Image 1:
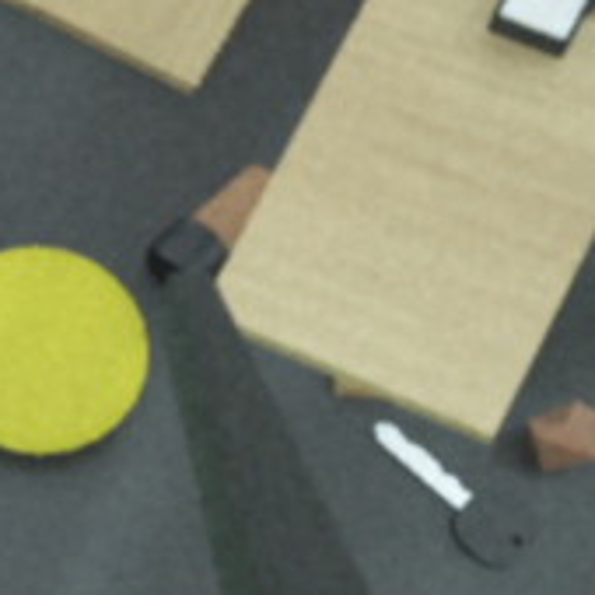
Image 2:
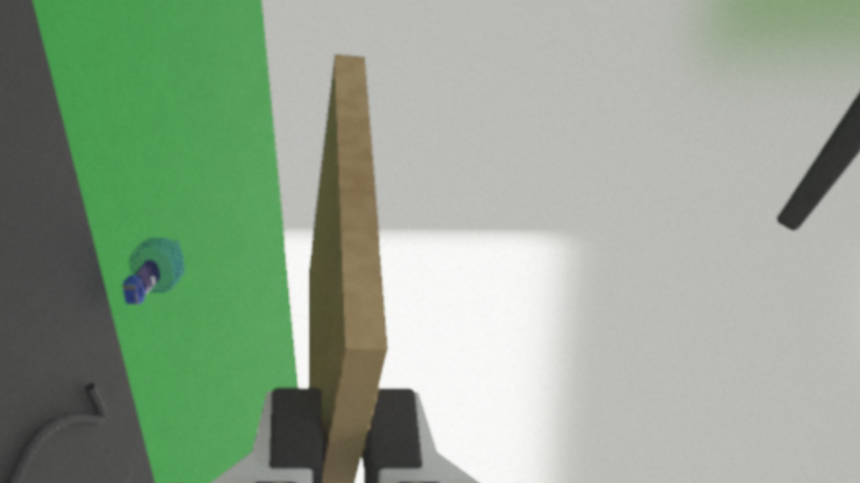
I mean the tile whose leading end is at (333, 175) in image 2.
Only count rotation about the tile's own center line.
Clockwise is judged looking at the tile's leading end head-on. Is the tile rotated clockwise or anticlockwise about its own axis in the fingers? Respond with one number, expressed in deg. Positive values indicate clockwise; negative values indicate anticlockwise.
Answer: -5
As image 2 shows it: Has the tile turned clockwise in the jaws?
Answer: Yes
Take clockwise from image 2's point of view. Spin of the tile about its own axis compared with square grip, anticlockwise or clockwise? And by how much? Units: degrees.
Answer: Clockwise, 5°
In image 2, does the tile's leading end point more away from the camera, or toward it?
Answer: Away
